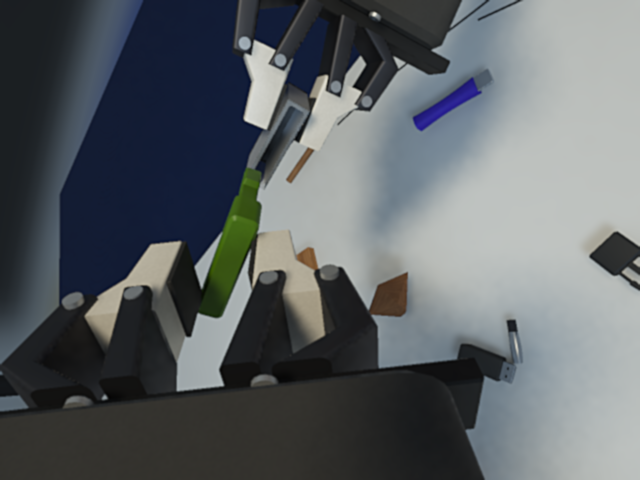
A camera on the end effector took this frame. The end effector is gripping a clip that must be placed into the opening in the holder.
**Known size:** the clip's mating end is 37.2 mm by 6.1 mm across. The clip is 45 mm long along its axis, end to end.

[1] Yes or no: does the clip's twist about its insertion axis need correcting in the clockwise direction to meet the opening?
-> Yes

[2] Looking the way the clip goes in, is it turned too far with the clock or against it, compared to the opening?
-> Against it

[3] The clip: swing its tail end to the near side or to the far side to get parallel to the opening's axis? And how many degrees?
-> 0.8° to the near side

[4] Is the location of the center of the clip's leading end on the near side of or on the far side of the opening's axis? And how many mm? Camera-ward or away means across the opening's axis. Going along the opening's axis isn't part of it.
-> 18.1 mm to the far side

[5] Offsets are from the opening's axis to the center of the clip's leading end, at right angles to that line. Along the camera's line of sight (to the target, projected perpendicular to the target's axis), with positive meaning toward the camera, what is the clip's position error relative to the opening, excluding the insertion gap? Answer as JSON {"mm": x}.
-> {"mm": -18.1}

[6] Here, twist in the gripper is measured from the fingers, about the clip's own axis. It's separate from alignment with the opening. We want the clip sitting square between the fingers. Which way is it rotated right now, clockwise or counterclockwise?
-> Right now it's rotated clockwise, by 28.9°.

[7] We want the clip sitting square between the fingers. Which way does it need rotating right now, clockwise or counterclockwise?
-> It needs rotating counterclockwise, by 28.9°.

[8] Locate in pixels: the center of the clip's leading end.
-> (240, 205)

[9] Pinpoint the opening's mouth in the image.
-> (275, 147)

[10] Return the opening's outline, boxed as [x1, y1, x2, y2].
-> [248, 104, 304, 185]

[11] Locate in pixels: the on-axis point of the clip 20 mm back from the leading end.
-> (234, 231)

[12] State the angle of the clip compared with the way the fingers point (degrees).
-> 1.1

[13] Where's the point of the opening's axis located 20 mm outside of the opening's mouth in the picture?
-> (274, 165)

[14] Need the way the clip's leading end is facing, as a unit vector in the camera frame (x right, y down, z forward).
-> [-0.05, -0.55, 0.84]

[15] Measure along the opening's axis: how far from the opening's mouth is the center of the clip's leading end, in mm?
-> 23.7 mm

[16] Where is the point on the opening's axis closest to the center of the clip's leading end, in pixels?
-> (273, 168)

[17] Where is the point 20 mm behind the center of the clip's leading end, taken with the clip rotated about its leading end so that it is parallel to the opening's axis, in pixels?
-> (235, 231)

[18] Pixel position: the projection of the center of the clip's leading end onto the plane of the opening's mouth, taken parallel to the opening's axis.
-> (246, 180)
